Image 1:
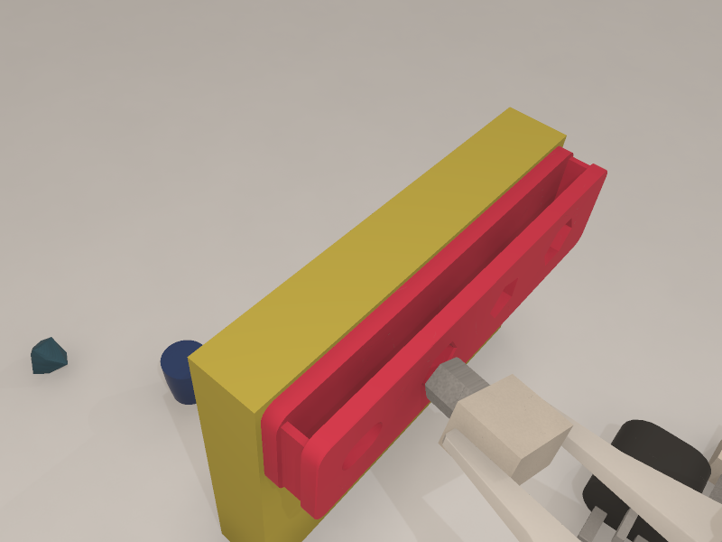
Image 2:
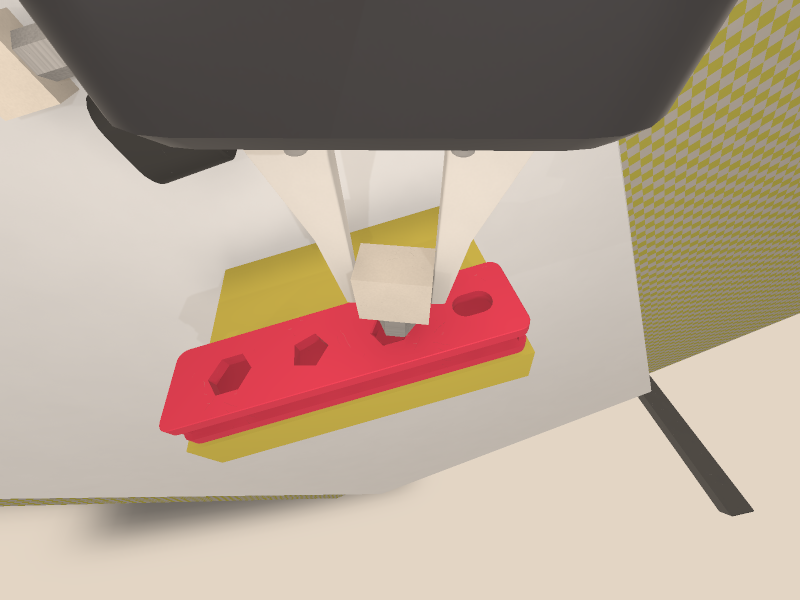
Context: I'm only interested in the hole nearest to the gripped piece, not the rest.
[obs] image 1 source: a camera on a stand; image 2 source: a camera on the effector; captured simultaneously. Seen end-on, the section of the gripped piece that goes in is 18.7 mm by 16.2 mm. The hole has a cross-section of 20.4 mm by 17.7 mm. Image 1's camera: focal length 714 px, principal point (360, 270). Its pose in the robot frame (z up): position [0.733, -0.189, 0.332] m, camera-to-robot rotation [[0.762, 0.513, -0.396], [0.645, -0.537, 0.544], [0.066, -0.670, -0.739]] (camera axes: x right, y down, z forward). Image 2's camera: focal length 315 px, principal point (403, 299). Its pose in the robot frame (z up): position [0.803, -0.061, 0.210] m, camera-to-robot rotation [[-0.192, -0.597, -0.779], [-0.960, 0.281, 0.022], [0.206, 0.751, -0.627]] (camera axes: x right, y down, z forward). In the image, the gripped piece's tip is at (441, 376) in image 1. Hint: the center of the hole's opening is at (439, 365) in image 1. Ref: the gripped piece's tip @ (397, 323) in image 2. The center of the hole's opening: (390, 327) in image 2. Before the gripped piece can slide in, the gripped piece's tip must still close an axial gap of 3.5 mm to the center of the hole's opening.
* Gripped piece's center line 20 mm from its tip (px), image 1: (481, 413)
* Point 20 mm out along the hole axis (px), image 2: (380, 304)
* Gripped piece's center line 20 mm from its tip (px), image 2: (396, 300)
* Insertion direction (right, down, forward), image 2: [0.19, 0.60, 0.78]
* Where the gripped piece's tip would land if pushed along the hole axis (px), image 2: (399, 326)
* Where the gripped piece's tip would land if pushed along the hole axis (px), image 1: (433, 370)
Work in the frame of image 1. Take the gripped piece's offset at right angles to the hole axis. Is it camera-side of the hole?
Yes.
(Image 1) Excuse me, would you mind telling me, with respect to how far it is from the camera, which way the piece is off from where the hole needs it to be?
Too near the camera
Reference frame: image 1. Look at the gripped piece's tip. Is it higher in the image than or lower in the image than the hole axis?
Lower
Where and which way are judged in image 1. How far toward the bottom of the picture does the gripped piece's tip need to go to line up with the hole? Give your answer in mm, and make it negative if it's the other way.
-2.9
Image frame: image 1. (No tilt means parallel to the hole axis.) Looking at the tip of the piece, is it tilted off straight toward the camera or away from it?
Away
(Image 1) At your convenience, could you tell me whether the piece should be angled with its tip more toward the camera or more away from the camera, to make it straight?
Toward
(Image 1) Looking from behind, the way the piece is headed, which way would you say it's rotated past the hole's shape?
Clockwise.
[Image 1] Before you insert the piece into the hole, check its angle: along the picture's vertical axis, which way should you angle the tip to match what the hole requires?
Down
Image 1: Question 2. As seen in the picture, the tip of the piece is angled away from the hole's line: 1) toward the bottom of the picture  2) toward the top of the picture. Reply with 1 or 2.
2
